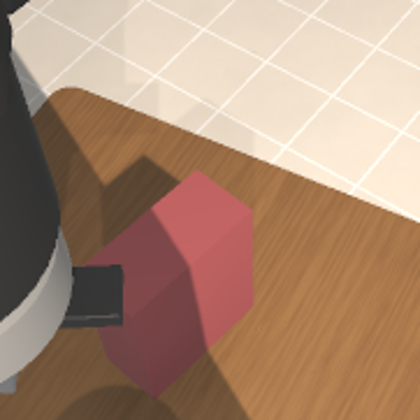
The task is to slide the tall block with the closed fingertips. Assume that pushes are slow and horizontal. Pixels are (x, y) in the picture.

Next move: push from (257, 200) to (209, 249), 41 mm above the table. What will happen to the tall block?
It slides along with almost no turn.
